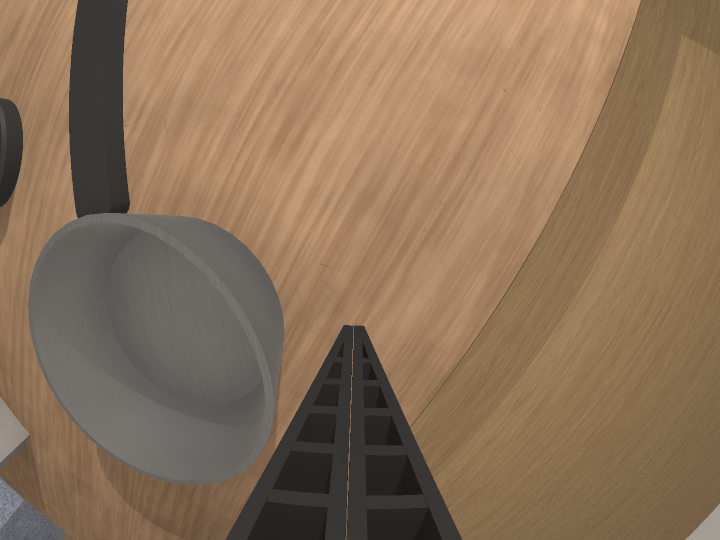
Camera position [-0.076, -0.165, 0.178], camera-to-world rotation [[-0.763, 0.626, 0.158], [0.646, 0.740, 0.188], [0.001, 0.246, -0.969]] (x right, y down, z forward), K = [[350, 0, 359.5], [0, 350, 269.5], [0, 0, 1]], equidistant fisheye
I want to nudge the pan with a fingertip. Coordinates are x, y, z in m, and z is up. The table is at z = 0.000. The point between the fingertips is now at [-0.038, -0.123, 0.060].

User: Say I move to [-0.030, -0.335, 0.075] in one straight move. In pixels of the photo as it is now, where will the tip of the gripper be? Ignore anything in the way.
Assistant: [39, 1]

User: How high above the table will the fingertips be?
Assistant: 0.075 m

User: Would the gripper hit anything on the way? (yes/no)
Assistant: no

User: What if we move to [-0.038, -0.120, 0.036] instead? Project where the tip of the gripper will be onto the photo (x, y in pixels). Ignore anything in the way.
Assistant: [359, 322]

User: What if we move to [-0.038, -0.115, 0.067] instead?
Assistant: [368, 364]

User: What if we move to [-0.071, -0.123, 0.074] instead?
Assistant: [432, 298]

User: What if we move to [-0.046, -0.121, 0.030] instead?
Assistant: [371, 305]

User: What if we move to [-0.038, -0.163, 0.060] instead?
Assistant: [280, 261]

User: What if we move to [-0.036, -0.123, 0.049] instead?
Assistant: [349, 332]
